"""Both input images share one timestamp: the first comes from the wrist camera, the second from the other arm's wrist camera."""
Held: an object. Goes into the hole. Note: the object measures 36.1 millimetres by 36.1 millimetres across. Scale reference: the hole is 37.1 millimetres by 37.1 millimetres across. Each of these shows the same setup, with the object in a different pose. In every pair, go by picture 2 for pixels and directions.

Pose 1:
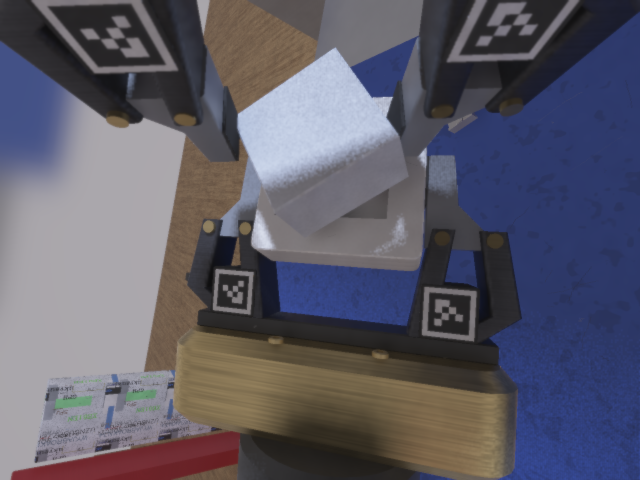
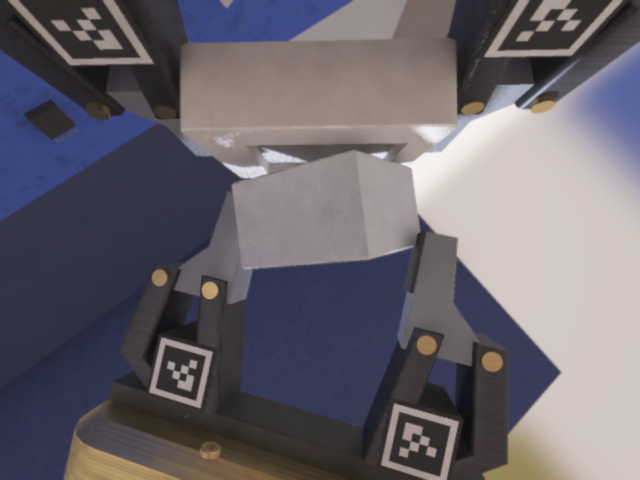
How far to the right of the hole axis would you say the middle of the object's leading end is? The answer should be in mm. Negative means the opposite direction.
0.3
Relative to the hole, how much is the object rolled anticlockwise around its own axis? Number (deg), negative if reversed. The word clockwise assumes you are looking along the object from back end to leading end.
33
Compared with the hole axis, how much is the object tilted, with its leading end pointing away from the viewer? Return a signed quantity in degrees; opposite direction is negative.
0
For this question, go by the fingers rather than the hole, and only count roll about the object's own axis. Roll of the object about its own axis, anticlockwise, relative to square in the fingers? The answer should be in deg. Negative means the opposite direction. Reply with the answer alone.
24
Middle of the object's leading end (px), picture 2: (326, 174)

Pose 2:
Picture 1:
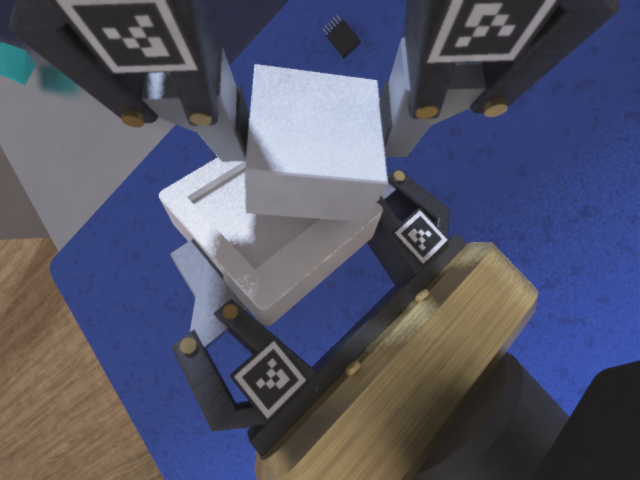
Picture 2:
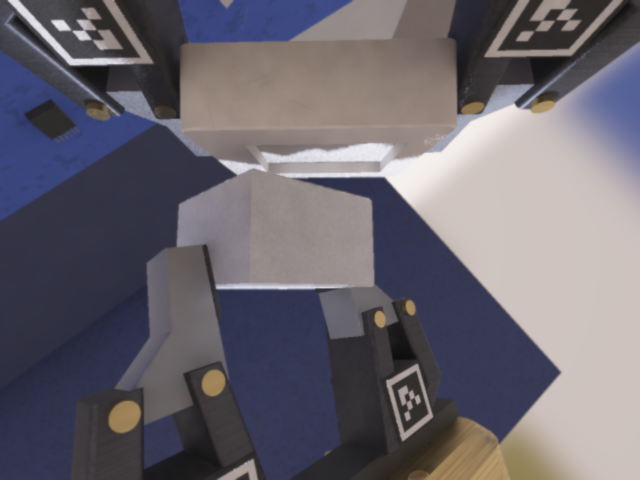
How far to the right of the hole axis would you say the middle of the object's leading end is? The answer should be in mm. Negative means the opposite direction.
-14.0
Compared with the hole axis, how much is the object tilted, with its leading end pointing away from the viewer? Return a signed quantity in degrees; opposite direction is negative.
9
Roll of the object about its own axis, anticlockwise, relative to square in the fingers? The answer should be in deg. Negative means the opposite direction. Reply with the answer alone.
-1
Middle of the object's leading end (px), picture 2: (273, 200)

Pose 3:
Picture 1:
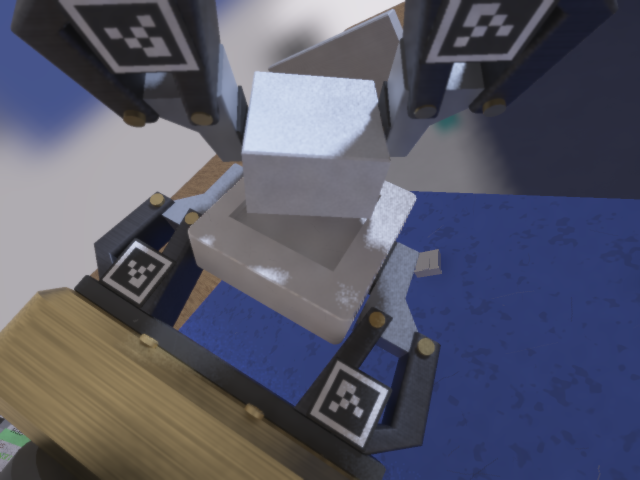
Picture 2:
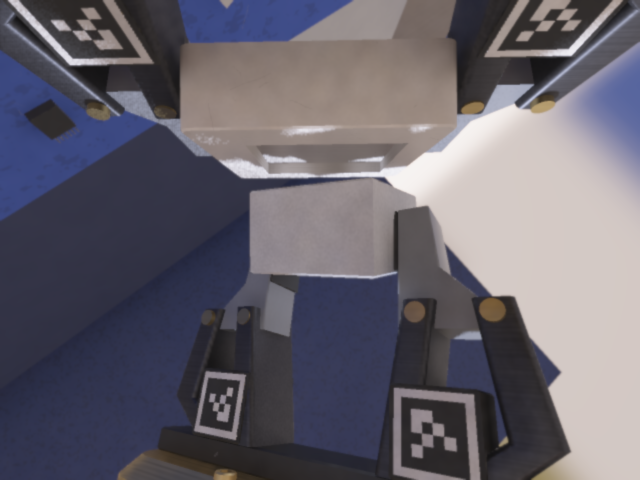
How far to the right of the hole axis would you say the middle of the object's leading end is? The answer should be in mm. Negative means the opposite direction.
3.6
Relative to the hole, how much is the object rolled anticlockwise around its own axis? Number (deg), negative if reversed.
30
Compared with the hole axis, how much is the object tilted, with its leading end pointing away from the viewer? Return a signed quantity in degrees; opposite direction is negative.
2
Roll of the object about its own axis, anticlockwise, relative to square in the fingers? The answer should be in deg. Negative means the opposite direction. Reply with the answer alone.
0
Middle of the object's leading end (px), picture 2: (337, 193)

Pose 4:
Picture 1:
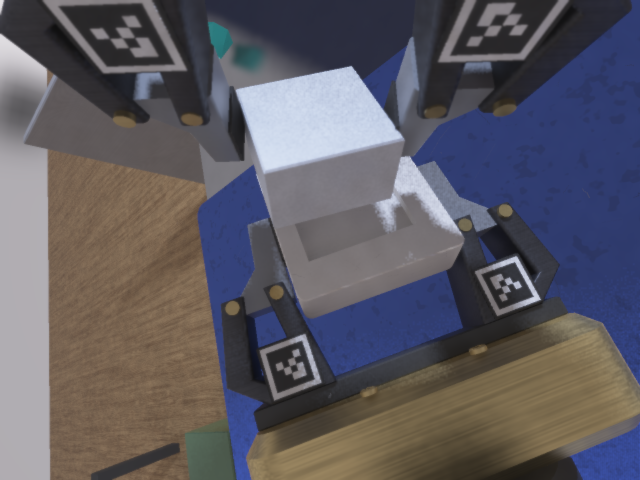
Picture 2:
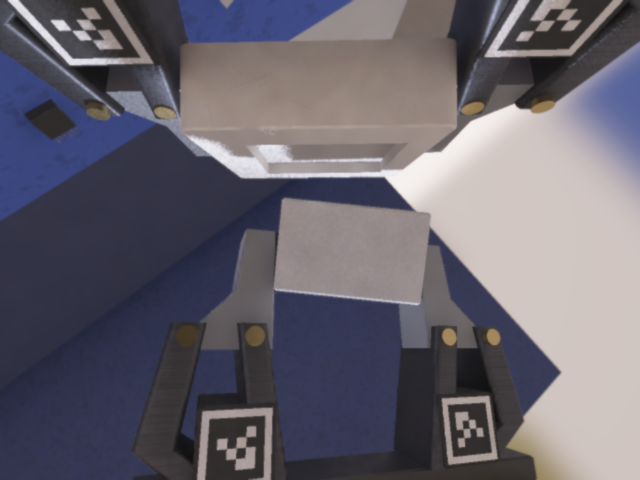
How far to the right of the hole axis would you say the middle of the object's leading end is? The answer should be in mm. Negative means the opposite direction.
6.9
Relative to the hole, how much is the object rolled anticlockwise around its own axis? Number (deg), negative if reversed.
-1
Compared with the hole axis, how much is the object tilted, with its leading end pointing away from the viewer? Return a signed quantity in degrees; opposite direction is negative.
-2
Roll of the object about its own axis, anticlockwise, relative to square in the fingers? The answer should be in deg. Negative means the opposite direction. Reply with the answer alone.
17
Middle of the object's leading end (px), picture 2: (349, 207)

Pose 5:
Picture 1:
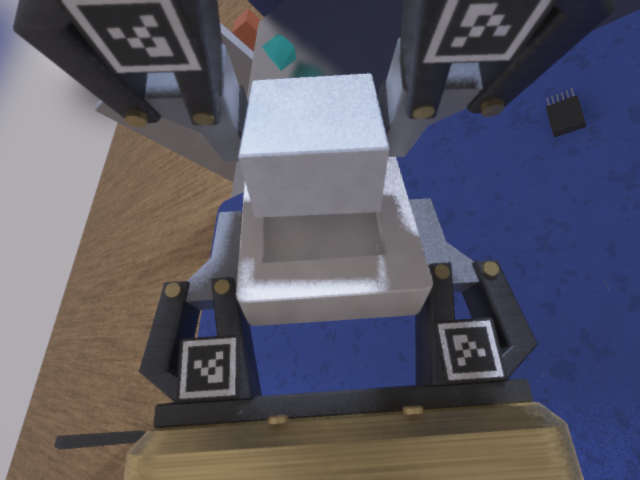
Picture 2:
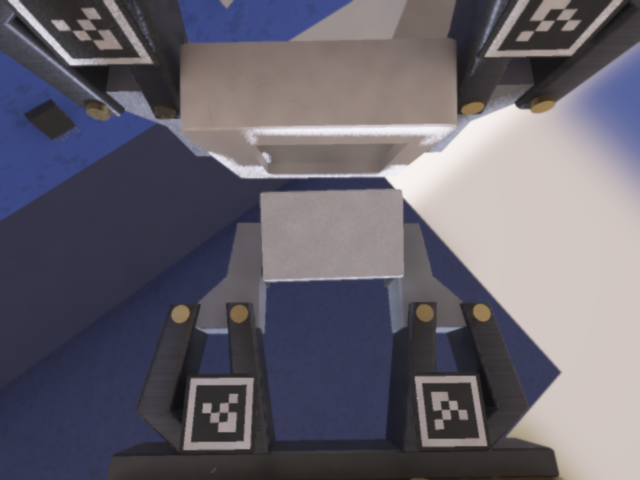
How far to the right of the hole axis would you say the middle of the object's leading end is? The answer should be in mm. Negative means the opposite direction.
0.5
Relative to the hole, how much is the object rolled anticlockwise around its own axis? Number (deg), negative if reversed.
-3
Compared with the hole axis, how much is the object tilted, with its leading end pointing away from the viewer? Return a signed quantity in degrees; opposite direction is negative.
-2
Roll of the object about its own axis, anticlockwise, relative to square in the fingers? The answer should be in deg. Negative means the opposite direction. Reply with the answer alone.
0
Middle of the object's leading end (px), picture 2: (326, 195)
